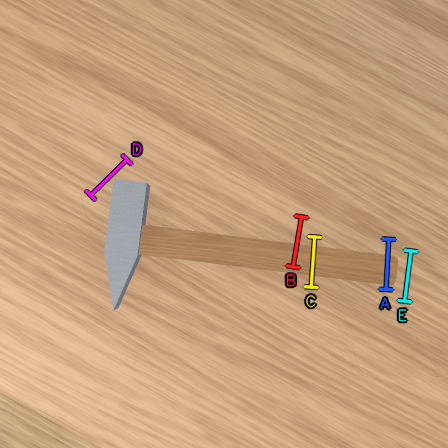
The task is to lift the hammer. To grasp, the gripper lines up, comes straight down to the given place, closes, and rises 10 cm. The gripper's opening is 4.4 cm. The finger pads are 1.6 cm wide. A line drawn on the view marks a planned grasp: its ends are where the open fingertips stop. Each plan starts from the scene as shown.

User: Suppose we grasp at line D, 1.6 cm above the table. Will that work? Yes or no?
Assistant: No

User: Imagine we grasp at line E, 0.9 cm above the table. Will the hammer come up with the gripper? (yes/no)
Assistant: no
